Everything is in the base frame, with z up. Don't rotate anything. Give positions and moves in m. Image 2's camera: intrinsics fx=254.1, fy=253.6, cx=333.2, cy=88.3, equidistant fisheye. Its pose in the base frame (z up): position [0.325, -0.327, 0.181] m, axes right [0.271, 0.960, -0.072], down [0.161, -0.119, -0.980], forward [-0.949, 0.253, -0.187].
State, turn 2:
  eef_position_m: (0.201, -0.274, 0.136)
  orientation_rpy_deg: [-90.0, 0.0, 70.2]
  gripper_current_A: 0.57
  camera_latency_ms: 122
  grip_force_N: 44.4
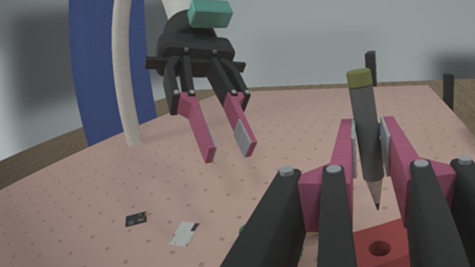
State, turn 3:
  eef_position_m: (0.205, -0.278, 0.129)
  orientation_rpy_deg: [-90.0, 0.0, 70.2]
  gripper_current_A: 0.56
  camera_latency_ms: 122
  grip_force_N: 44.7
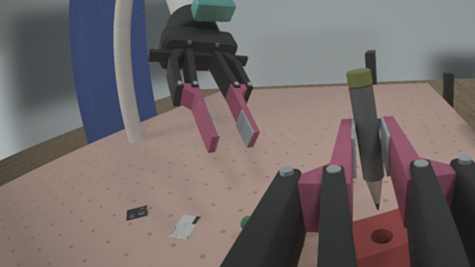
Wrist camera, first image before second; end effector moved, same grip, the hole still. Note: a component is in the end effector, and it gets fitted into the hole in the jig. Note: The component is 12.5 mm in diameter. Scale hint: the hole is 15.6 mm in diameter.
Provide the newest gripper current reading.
0.56 A
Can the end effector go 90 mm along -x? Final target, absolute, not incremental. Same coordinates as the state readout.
(0.115, -0.278, 0.129)
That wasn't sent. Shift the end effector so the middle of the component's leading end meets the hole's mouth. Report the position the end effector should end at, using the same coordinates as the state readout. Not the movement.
(0.203, -0.274, 0.102)
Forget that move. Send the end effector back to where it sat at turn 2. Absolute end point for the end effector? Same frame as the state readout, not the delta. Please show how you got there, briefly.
Now at (0.205, -0.278, 0.129)
Move by (-0.004, 0.004, 0.007)
x: 0.205 - 0.004 = 0.201
y: -0.278 + 0.004 = -0.274
z: 0.129 + 0.007 = 0.136
So: (0.201, -0.274, 0.136)
